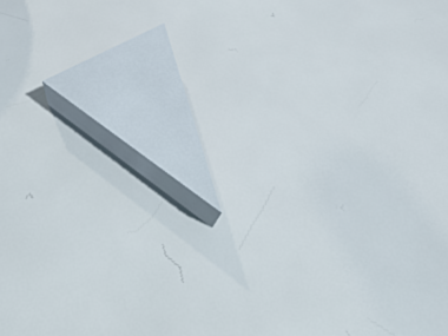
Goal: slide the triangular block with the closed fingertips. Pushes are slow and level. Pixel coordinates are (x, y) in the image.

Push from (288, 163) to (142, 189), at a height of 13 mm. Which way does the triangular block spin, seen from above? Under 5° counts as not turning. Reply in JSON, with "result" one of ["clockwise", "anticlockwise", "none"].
{"result": "clockwise"}
